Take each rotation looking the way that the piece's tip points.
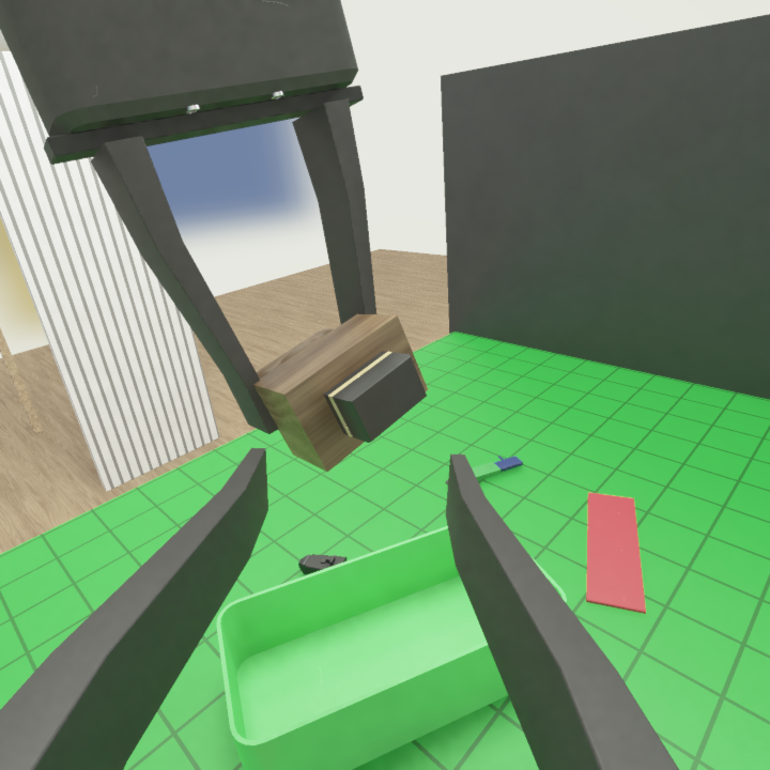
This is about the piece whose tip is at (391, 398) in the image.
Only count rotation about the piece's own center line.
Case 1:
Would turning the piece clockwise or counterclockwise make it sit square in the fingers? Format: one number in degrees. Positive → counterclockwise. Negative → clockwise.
9
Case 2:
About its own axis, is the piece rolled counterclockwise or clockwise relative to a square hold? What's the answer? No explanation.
clockwise
